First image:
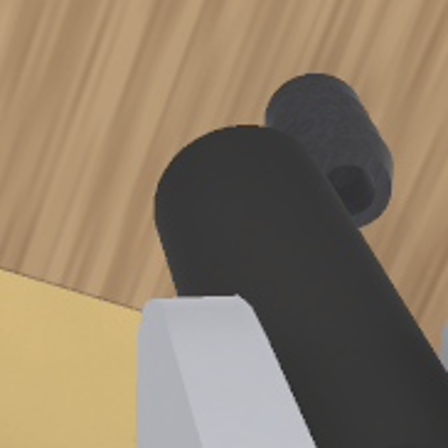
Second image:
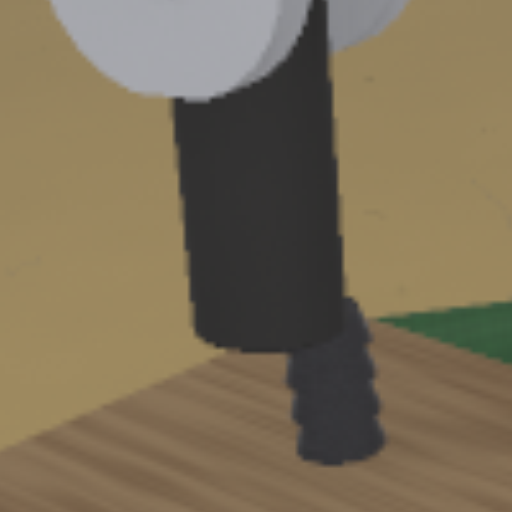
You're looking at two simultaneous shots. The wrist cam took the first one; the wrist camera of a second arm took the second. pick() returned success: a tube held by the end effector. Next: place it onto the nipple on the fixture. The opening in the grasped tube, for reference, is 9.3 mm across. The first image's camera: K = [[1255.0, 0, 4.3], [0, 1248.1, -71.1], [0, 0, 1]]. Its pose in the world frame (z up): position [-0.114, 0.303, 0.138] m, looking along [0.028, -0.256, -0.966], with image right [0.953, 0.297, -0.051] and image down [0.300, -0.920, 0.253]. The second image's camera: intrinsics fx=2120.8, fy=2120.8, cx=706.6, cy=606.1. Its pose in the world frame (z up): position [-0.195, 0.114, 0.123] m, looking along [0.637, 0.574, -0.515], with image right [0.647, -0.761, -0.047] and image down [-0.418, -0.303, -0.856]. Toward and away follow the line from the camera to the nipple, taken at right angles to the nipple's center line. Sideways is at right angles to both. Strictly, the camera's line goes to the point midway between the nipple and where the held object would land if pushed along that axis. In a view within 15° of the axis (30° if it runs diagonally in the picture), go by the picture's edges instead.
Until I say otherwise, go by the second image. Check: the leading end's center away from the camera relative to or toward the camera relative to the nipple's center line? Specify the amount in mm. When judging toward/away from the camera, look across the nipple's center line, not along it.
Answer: toward, 7.3 mm
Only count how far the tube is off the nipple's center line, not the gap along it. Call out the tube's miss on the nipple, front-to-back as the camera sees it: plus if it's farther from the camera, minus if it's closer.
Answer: -7.3 mm
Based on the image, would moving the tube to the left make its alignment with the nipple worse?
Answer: Yes
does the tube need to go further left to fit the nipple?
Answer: no
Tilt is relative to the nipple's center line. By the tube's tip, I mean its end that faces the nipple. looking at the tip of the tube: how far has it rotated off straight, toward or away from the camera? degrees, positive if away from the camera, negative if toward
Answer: -3°
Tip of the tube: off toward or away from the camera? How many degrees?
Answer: Toward, 3°
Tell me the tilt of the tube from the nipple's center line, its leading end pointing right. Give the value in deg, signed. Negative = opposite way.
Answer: -4
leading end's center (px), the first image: (239, 202)
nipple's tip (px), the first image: (347, 190)
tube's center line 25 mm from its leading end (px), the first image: (332, 405)
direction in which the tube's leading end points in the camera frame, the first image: [-0.04, -0.28, 0.96]
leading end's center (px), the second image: (271, 328)
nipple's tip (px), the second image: (321, 308)
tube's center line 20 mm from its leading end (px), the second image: (253, 108)
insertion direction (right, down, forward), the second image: [0.05, 0.86, 0.51]
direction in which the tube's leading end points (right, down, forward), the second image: [-0.01, 0.89, 0.45]
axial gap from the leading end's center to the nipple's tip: 1.7 mm
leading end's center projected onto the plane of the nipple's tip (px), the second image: (273, 345)
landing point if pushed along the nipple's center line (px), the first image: (236, 192)
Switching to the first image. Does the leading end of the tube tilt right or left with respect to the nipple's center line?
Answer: left
